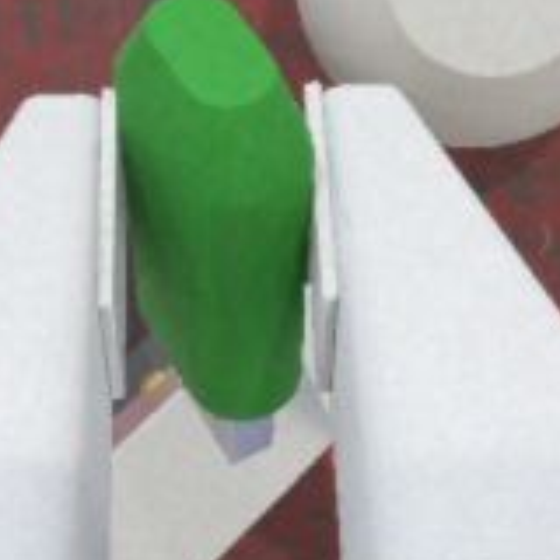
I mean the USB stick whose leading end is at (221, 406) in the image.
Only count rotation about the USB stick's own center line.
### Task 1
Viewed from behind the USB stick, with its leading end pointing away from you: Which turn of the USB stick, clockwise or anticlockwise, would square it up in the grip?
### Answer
Clockwise

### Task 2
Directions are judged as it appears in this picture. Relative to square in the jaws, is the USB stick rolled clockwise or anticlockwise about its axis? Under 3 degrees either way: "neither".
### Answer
Anticlockwise

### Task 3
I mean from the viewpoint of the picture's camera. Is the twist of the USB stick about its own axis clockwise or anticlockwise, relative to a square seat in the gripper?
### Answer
Anticlockwise

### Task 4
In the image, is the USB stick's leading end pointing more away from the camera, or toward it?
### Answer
Away

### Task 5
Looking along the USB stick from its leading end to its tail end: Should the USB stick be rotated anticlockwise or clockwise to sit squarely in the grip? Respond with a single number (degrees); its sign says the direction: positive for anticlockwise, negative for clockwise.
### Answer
28
